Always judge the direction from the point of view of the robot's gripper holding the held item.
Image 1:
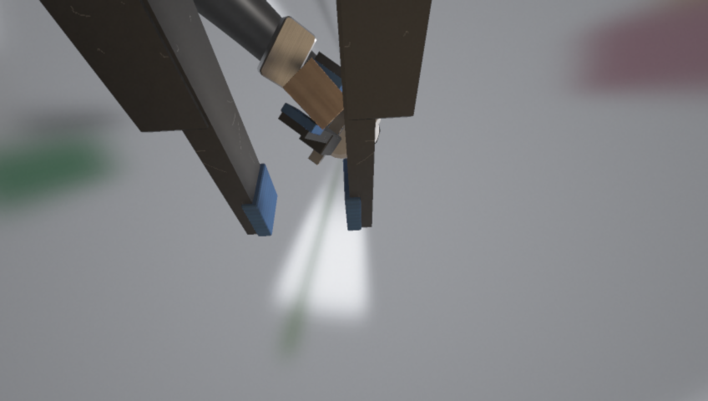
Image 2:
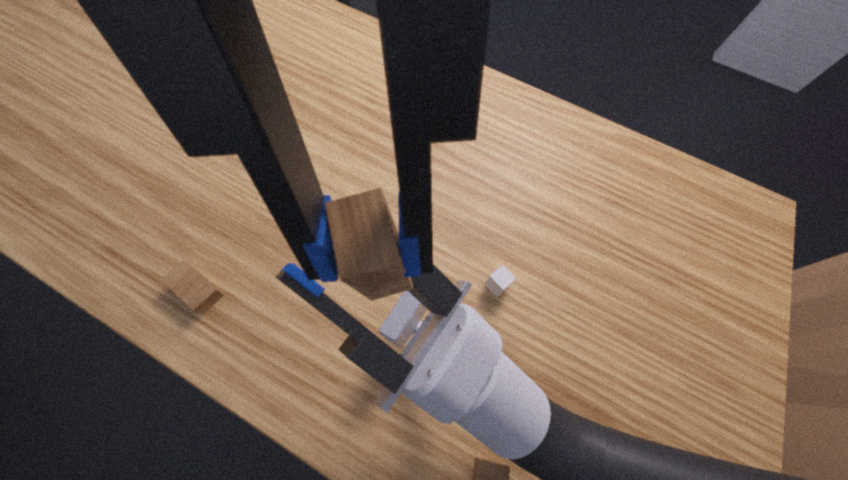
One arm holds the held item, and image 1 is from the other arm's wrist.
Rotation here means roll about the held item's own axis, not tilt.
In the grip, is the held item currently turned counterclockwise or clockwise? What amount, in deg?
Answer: counterclockwise, 12.0 deg
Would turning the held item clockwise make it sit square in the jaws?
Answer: yes
